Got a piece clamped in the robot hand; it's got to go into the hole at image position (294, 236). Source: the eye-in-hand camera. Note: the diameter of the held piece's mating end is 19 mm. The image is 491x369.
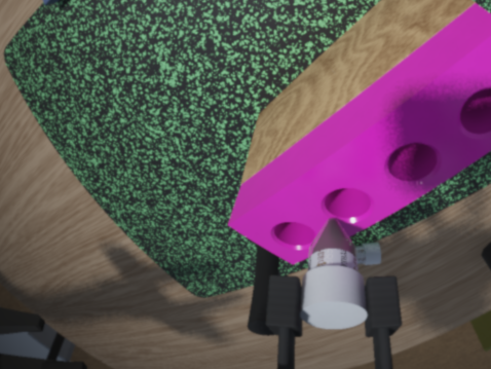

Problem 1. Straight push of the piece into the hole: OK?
Not yet. Swing the piece's back end 4° away from the camera, pivoting on its tip. Move the piece 16.6 mm left and 15.2 mm away from the camera. Then push it straight in.
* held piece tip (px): [332, 221]
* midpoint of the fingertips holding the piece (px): [333, 286]
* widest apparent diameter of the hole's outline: 42 px
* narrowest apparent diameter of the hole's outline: 24 px
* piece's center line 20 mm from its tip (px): [332, 256]
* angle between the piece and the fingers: 13°
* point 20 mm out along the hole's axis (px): [289, 271]
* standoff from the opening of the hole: 0.3 mm
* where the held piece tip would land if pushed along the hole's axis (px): [332, 220]
